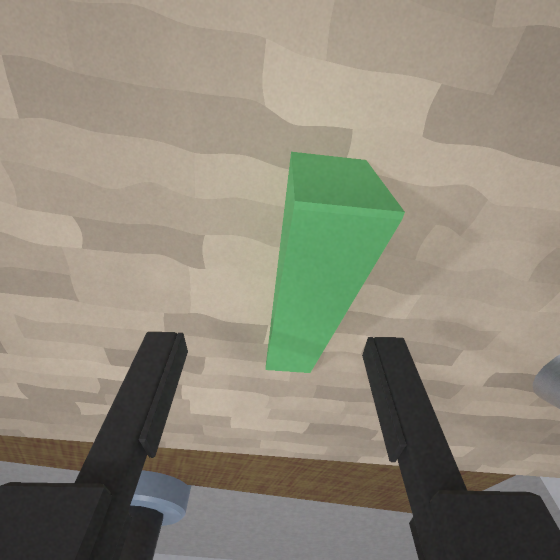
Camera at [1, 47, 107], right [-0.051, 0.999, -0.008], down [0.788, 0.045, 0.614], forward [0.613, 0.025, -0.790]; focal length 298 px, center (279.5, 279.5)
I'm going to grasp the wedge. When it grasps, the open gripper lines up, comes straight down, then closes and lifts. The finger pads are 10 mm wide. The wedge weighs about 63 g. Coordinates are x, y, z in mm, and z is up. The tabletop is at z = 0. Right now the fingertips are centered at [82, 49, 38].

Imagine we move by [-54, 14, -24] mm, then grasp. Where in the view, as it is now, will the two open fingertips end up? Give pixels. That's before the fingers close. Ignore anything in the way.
[229, 163] and [433, 169]

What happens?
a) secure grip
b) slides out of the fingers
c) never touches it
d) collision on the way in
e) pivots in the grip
a

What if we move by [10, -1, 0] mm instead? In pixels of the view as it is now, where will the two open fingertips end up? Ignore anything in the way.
[187, 359] and [356, 363]

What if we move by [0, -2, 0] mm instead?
[179, 341] and [358, 345]

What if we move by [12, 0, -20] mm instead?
[202, 324] and [348, 327]

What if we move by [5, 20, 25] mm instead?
[234, 422] and [444, 426]
